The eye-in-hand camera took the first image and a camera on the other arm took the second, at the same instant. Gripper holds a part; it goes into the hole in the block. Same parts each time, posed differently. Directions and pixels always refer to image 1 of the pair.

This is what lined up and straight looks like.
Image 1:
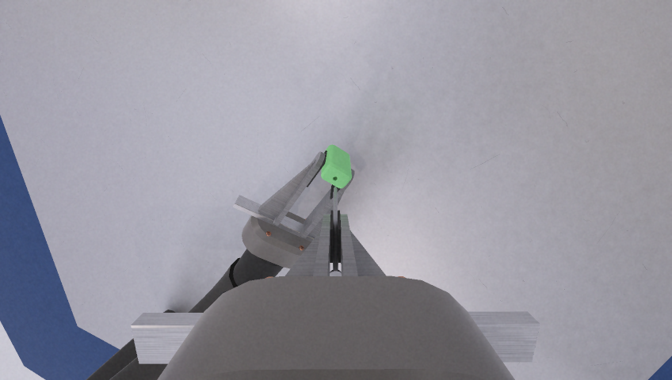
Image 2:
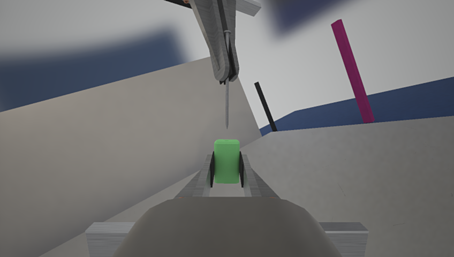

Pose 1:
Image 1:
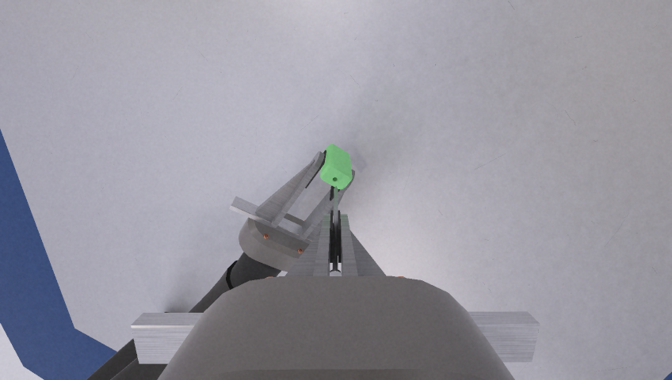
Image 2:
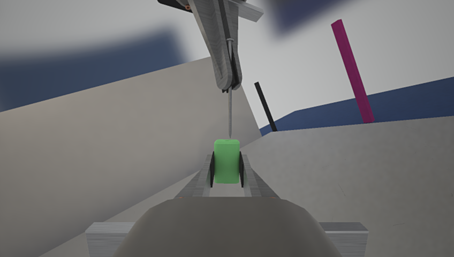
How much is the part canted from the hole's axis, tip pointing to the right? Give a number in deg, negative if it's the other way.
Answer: 0
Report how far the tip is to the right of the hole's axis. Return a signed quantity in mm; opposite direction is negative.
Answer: 1
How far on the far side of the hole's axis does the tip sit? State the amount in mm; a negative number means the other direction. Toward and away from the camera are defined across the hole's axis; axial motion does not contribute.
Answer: 4
